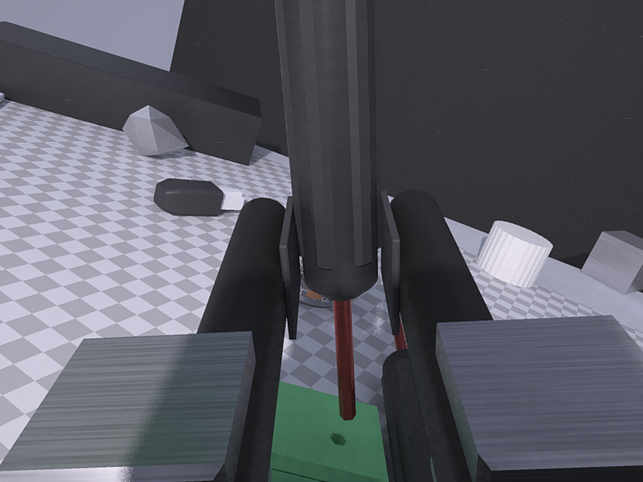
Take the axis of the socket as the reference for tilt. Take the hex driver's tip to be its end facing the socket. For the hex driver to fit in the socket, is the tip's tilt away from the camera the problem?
Yes

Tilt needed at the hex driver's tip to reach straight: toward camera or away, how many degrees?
Toward, 12°

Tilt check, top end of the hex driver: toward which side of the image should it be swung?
Right

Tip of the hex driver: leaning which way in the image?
Right
